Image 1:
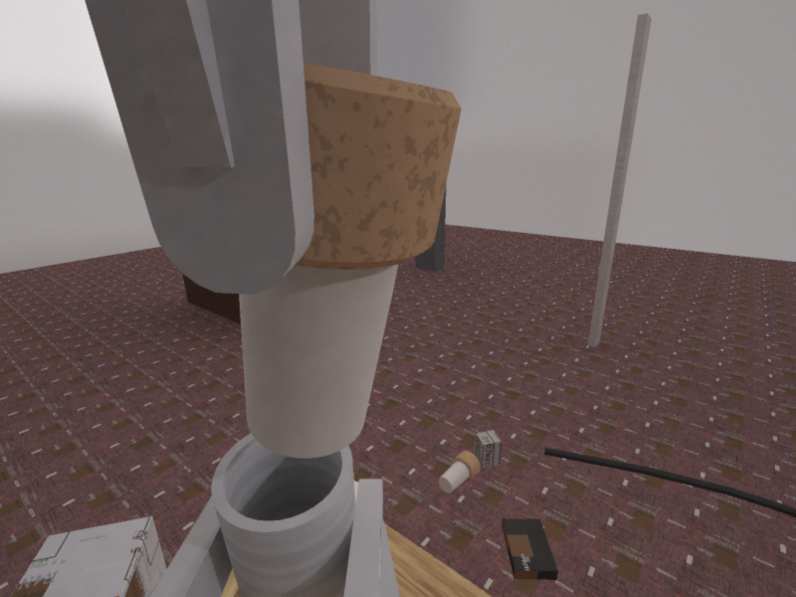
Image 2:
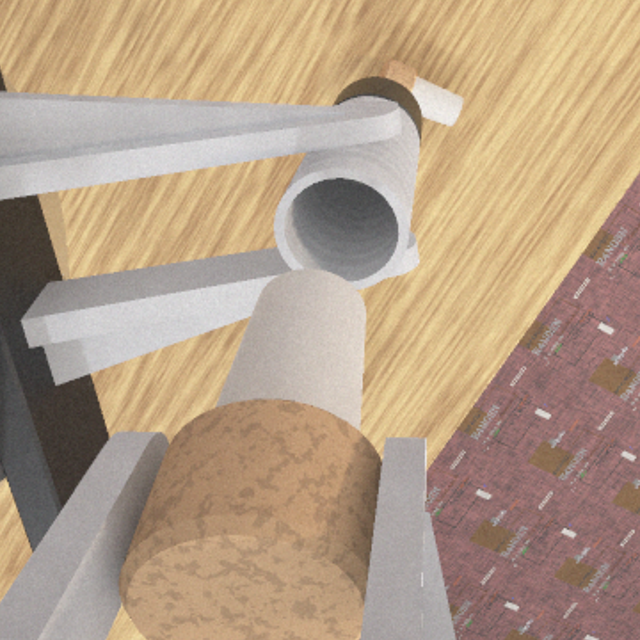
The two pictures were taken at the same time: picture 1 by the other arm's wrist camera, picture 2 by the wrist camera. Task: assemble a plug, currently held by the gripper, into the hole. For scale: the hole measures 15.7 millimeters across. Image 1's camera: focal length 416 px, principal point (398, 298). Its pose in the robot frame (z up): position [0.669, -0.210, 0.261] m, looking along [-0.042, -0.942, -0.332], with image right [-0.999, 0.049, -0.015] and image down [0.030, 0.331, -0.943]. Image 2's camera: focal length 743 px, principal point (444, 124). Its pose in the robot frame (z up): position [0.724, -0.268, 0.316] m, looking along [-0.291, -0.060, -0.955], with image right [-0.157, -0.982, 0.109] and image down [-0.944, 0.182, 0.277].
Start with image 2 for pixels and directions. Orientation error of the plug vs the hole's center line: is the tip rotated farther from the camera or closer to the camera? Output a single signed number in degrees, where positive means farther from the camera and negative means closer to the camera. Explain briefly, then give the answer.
If it were straight, the plug would be seen about 33° from end-on
It's seen about 42° from end-on
Its back end leans 42 - 33 = 9° farther from the camera, so its tip points closer to the camera
So: -9
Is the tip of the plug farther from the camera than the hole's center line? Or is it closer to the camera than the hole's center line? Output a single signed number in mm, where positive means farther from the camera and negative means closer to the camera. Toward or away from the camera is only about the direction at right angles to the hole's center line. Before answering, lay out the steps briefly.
Image 2: tip at (311, 312), hole at (341, 231)
Image 1: tip at (307, 413), hole at (284, 467)
Let g be the gap along the axis, d the offset away from image 2's camera, and s the offset to the right in image 2
s ≈ -0.4 mm
In image 2 it looks 10.5 mm out along the axis: 0.46 g + 0.89 d = 10.5
In image 1 it looks 5.2 mm out along the axis: 0.69 g - 0.52 d + 0.51 s = 5.2
Solving: g = 12.0 mm, d = 5.6 mm
So: +5.6
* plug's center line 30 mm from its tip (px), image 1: (329, 146)
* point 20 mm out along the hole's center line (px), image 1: (263, 343)
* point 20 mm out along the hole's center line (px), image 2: (316, 310)
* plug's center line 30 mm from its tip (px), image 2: (261, 543)
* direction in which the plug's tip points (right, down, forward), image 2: [-0.01, -0.45, 0.89]
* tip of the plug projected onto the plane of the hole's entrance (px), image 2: (327, 264)
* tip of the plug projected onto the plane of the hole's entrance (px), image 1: (316, 484)
